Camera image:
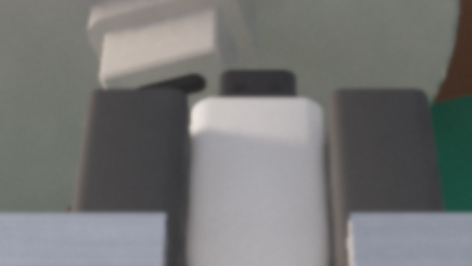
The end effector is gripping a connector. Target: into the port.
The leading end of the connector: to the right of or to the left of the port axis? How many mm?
Right, 9.5 mm

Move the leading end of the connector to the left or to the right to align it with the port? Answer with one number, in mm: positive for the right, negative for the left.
-9.5

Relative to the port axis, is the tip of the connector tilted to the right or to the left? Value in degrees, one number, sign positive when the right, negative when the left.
0

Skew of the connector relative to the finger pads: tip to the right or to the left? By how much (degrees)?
0°

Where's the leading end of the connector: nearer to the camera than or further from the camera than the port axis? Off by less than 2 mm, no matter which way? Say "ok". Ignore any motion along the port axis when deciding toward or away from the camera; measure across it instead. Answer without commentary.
Nearer

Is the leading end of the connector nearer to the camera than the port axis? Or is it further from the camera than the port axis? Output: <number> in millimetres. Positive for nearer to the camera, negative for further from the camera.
3.4

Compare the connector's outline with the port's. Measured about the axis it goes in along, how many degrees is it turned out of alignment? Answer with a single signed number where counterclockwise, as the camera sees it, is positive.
-18 degrees

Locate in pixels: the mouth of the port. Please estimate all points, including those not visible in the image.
[169, 89]

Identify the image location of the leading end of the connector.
[257, 77]

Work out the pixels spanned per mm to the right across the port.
9.1

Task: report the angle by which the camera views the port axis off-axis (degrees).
39°

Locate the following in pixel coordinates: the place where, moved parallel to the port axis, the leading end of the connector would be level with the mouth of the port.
[257, 69]
